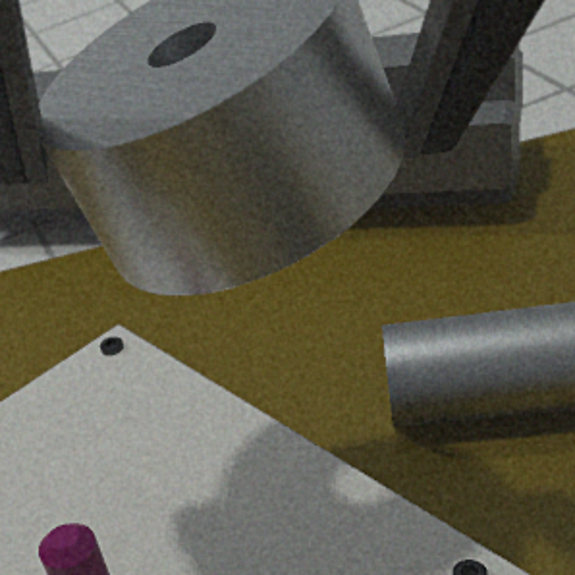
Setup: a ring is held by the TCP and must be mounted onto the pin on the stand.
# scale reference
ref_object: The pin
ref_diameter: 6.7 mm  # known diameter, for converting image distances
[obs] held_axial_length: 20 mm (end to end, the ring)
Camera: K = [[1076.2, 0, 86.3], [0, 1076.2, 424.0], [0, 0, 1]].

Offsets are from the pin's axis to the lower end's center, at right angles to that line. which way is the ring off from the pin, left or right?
right

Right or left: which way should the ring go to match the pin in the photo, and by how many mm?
Left, 31.1 mm

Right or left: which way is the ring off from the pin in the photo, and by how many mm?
Right, 31.1 mm

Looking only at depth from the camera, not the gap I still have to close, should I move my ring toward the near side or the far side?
Toward the near side.

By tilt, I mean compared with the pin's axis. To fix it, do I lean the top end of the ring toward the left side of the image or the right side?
Right side

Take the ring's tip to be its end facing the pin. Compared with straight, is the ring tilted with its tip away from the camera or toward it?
It's tilted with its tip toward the camera.

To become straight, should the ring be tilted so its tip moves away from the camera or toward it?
It should be tilted so its tip moves away from the camera.

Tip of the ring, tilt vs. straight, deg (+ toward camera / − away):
3°
